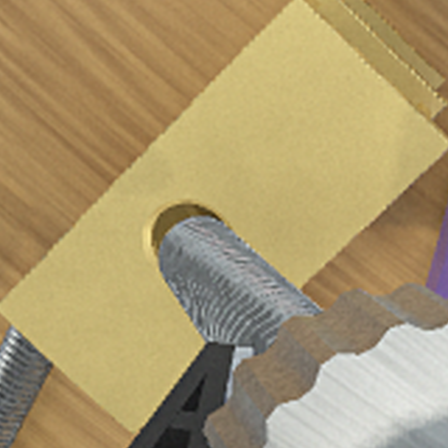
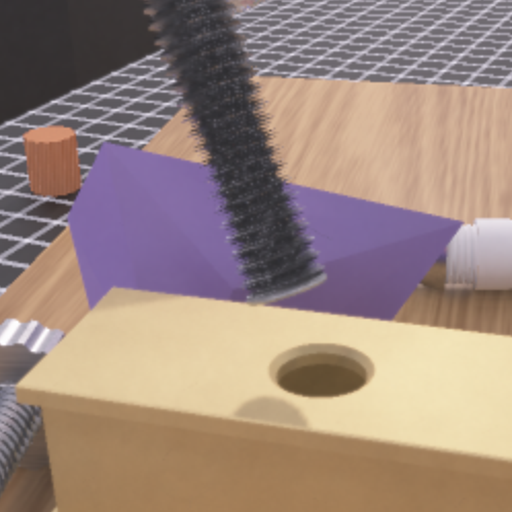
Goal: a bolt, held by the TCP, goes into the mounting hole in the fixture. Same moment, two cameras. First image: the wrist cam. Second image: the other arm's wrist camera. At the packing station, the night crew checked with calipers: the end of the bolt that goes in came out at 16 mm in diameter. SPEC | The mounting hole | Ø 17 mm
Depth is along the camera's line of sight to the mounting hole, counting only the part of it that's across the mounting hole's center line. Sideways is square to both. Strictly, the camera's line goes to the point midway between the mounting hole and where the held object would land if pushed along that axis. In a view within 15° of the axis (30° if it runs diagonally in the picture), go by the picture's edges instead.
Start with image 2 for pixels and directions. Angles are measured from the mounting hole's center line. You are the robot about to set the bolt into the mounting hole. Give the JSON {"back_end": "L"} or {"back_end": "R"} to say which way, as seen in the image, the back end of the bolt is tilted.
{"back_end": "L"}

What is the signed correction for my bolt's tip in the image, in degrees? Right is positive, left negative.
-17.7°

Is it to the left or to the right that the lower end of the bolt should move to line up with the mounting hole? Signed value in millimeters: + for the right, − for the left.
6

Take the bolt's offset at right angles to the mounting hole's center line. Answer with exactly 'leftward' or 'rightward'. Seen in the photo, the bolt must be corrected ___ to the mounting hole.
rightward

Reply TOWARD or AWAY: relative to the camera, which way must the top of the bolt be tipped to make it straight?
TOWARD

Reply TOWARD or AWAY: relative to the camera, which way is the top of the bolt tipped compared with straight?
AWAY

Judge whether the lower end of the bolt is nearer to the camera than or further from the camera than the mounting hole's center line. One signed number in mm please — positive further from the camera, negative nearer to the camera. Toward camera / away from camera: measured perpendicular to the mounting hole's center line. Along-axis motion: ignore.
3

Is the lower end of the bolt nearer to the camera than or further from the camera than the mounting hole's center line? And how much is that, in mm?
3 mm further
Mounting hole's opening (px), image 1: (189, 245)
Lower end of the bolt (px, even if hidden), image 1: (198, 256)
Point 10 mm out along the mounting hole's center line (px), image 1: (177, 264)
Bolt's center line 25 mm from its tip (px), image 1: (232, 295)
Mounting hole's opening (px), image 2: (321, 369)
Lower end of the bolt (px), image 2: (287, 292)
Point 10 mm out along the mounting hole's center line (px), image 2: (321, 321)
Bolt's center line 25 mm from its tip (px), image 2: (242, 160)
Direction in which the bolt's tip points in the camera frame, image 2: [0.32, 0.94, 0.15]
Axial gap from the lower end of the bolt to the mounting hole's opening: 15 mm
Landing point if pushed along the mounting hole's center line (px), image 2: (289, 361)
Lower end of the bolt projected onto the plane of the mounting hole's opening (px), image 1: (214, 228)

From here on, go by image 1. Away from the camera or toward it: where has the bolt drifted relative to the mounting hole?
Toward it

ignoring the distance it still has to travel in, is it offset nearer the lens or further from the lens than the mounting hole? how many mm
nearer the lens, 6 mm
